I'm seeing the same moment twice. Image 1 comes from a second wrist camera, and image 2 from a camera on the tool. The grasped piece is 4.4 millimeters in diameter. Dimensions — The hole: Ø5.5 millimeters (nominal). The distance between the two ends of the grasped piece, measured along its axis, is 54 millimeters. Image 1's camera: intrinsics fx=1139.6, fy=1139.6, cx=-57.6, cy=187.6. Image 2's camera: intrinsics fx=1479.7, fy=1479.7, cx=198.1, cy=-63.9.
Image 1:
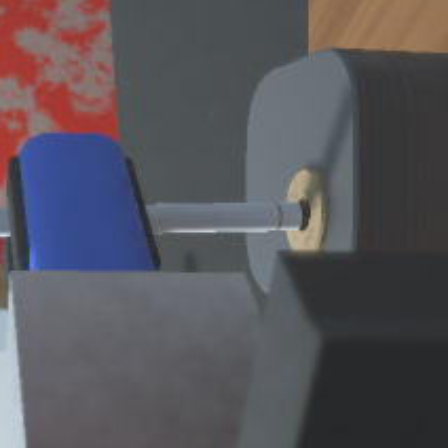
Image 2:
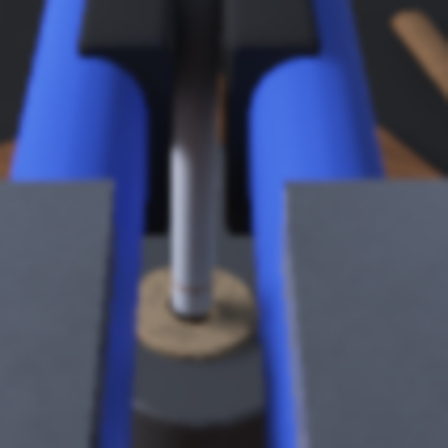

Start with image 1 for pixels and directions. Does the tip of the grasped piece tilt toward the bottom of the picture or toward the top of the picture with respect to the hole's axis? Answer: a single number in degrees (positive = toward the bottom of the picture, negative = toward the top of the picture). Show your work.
Tip at (296,216)
30 mm back along its center line: (107,219)
If it were straight, that would be at (108,210)
The difference has a component of 9.4 px toward the bottom of the picture
At about 6.52 px/mm, that's 9.4 / 6.52 = 1.4 mm
Its tail end leans asin(1.4 / 30) = 3° that way, so its tip points toward the top of the picture
So: -3
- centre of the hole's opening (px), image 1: (302,213)
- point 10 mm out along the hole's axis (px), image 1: (240,211)
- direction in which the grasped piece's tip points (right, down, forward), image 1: [1.00, -0.02, 0.09]
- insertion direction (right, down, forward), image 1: [0.99, 0.03, 0.11]
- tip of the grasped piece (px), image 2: (192,301)
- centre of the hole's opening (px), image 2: (194,306)
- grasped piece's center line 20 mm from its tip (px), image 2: (195,150)
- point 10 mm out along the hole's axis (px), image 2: (200,233)
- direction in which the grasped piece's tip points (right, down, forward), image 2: [-0.02, 0.88, 0.47]
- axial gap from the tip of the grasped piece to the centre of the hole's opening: 1.1 mm
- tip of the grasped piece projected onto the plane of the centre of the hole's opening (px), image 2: (192,309)
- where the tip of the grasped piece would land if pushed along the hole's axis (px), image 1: (303,216)
